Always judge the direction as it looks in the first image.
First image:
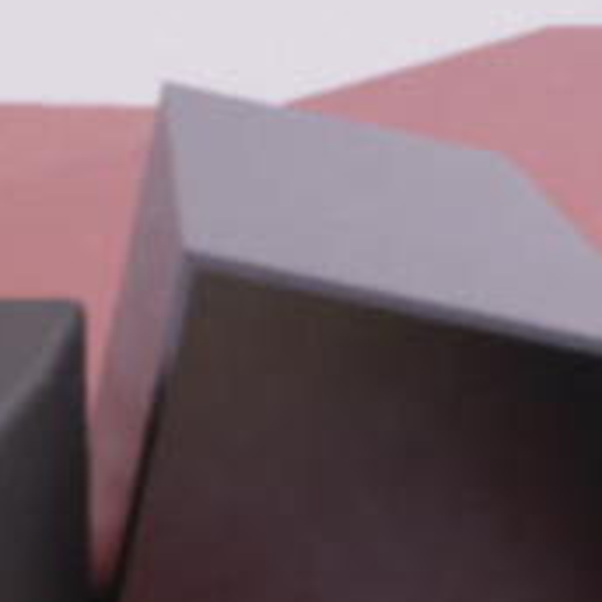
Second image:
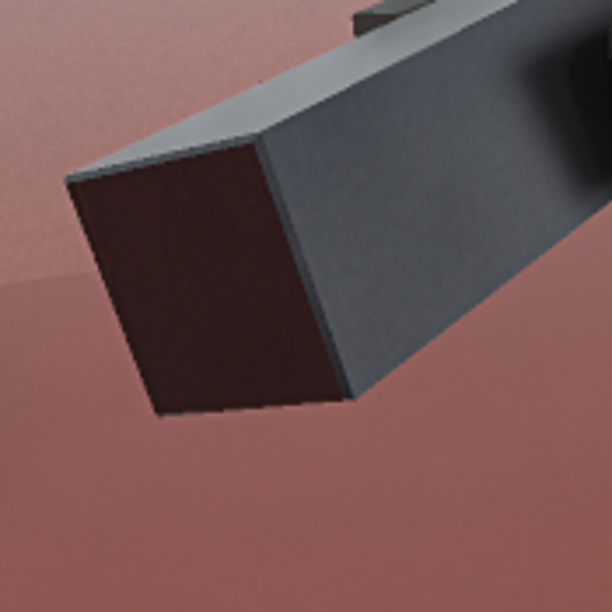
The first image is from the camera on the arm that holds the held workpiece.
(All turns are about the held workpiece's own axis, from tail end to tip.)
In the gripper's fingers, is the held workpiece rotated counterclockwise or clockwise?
clockwise

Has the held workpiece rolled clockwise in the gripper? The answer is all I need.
yes

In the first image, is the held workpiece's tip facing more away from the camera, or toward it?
away
